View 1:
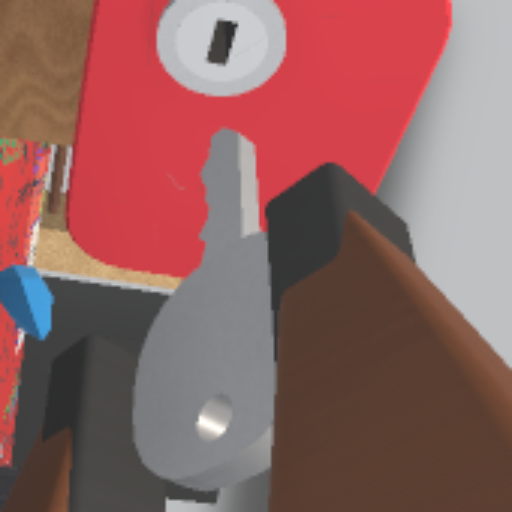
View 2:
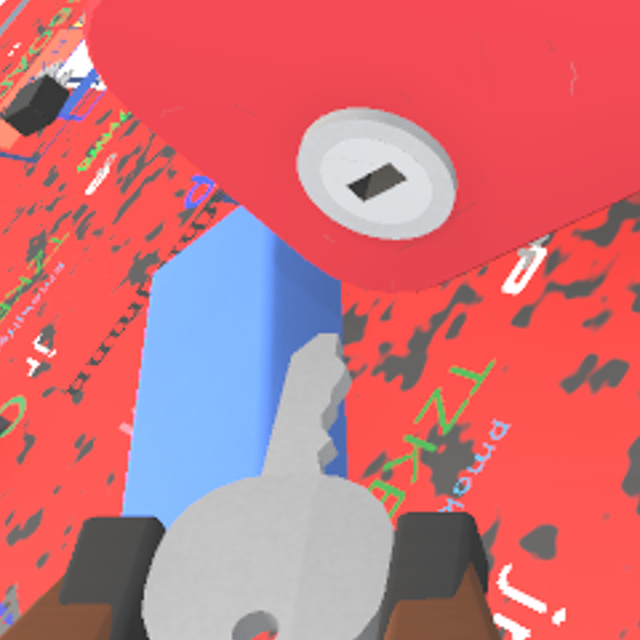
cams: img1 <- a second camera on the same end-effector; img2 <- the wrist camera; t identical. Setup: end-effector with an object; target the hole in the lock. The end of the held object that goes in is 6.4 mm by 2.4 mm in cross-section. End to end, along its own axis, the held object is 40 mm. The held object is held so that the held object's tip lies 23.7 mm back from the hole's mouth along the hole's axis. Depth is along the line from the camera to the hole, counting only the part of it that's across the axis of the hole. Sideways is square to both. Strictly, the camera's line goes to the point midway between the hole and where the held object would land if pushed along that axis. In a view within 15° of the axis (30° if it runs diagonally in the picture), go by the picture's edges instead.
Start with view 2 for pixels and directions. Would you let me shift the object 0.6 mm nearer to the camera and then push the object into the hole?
Not yet. Swing the object's tail end 3° further from the camera, pivoting on its leading end. Roll it 31° anticlockwise, as seen from its tail end. Then make that move, and slide it straight in.
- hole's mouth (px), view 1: (221, 42)
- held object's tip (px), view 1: (224, 138)
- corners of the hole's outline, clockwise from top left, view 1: (217, 18), (238, 23), (225, 65), (205, 61)
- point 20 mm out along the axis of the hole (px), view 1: (223, 124)
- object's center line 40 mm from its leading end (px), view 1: (230, 471)
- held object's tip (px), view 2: (331, 341)
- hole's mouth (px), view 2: (376, 182)
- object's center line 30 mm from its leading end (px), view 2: (274, 584)
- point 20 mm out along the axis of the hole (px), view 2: (343, 312)
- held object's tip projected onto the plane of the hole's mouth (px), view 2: (372, 185)
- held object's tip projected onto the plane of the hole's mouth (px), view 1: (222, 38)

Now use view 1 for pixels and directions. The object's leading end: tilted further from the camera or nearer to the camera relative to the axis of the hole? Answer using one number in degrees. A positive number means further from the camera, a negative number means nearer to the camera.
-3

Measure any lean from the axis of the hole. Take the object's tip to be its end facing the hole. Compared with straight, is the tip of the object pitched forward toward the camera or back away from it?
The tip is pitched forward toward the camera.
